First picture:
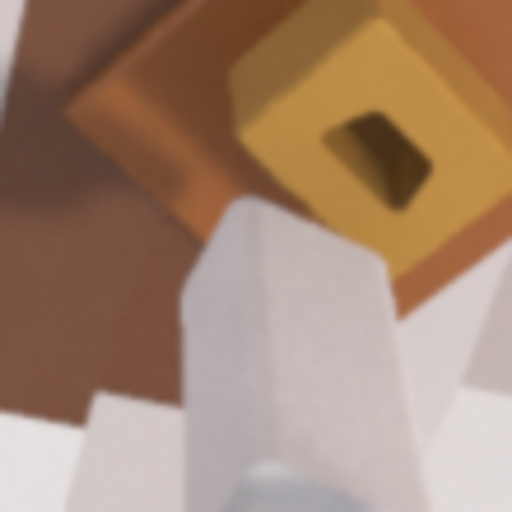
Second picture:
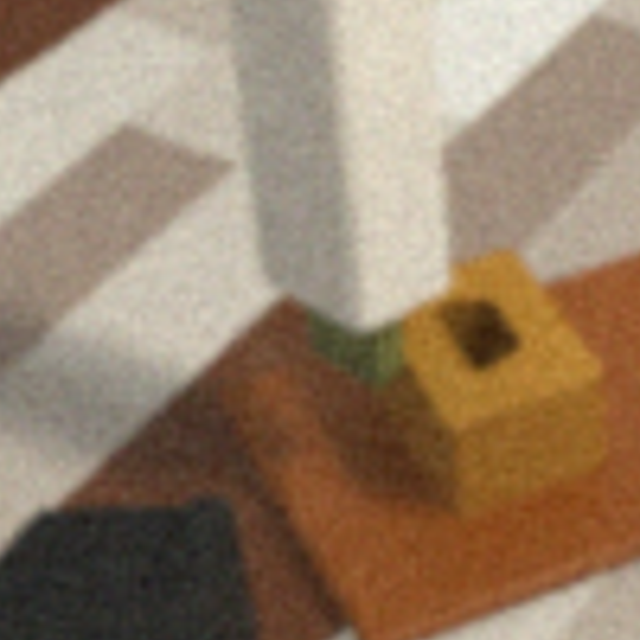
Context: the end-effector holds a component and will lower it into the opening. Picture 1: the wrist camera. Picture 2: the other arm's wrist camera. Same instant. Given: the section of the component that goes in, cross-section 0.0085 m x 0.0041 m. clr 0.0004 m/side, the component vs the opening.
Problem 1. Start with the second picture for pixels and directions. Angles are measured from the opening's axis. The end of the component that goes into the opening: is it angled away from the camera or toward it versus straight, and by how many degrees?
Toward the camera, 8°
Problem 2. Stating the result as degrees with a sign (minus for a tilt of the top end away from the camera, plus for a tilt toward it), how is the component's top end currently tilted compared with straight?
-8°
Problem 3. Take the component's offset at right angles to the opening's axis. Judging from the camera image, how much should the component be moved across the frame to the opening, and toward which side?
9.6 mm toward the right
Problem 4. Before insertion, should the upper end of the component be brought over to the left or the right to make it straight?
left
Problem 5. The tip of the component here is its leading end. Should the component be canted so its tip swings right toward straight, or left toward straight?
Right
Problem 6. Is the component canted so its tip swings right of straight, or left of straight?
Left
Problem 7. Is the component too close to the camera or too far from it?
Too close
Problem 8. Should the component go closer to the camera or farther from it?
Farther
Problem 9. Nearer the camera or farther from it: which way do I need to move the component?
Farther from it.
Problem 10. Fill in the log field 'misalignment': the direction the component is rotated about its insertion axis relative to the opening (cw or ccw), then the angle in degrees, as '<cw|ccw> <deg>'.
ccw 20
